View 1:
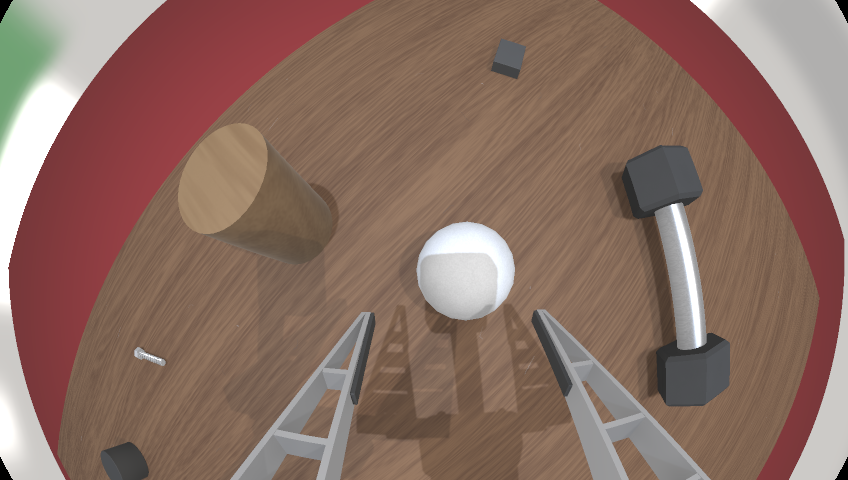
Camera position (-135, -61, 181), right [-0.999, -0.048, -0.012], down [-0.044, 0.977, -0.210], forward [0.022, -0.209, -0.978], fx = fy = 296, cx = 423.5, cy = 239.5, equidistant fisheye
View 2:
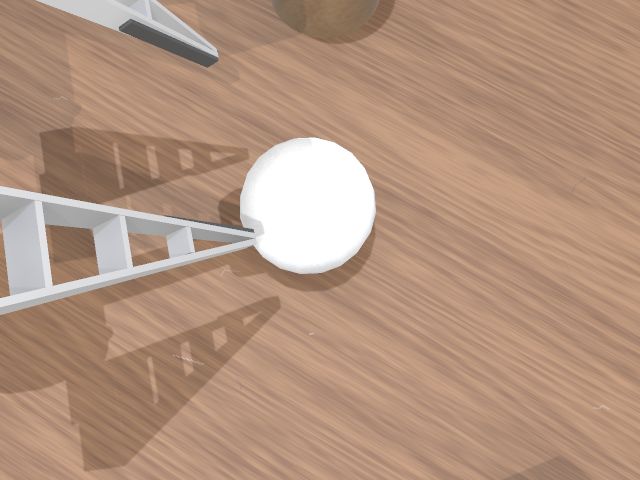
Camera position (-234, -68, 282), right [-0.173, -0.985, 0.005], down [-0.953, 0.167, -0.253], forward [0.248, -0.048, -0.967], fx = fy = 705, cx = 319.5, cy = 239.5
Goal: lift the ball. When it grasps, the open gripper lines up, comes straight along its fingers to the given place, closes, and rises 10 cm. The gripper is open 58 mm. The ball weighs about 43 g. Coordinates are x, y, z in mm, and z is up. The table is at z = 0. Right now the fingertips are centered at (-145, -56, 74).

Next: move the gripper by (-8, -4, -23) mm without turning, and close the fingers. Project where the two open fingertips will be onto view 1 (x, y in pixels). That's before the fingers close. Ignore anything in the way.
(403, 307) and (531, 304)

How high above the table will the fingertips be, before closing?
51 mm

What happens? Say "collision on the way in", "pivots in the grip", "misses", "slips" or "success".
misses

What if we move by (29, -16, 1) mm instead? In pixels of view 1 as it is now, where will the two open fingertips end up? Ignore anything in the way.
(303, 268) and (457, 269)

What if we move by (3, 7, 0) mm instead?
(366, 336) and (524, 334)

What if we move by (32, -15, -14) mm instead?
(310, 274) and (446, 276)
